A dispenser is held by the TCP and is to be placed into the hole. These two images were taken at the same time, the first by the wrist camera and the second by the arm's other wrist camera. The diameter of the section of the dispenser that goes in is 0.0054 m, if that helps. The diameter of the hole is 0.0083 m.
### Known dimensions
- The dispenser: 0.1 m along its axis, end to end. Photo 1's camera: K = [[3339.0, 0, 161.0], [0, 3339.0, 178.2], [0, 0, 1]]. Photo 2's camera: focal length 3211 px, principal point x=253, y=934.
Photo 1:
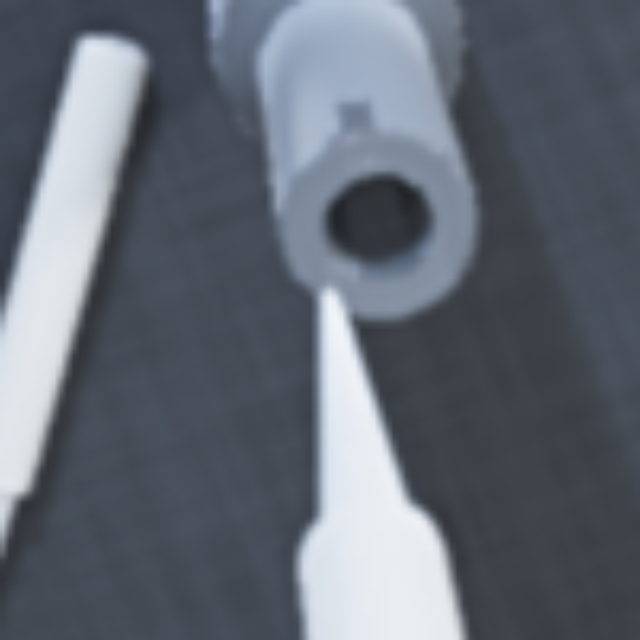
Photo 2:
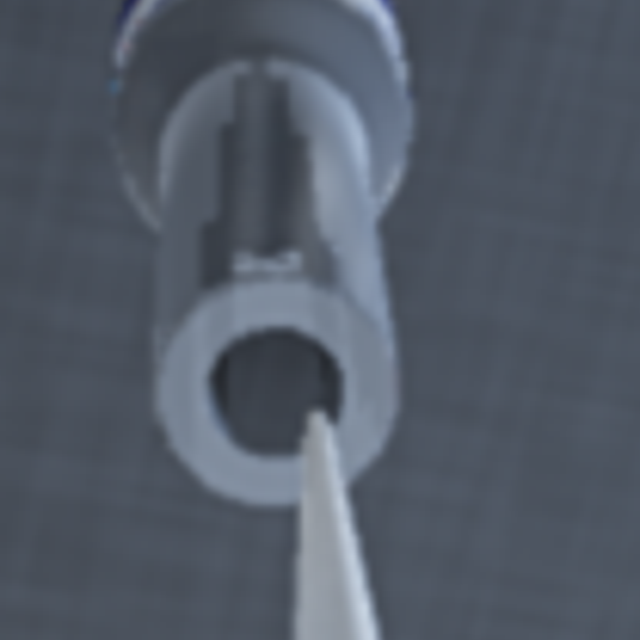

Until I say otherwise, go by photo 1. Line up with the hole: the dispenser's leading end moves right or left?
right

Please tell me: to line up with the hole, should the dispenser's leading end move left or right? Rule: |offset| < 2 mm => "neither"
right

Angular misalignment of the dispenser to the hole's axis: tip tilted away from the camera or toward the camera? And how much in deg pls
0°
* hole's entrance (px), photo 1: x=379, y=227
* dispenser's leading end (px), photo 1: x=329, y=299
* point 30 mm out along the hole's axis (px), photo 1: x=408, y=360
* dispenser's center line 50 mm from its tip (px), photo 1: x=374, y=580
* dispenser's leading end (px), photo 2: x=316, y=422
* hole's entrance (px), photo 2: x=275, y=393
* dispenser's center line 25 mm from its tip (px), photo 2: x=332, y=610
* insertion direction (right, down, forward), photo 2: [-0.01, -0.50, 0.87]
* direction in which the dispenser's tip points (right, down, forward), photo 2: [-0.01, -0.50, 0.87]
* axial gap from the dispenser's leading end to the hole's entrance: 15 mm
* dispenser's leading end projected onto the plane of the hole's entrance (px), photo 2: x=309, y=329
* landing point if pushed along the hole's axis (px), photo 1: x=319, y=236
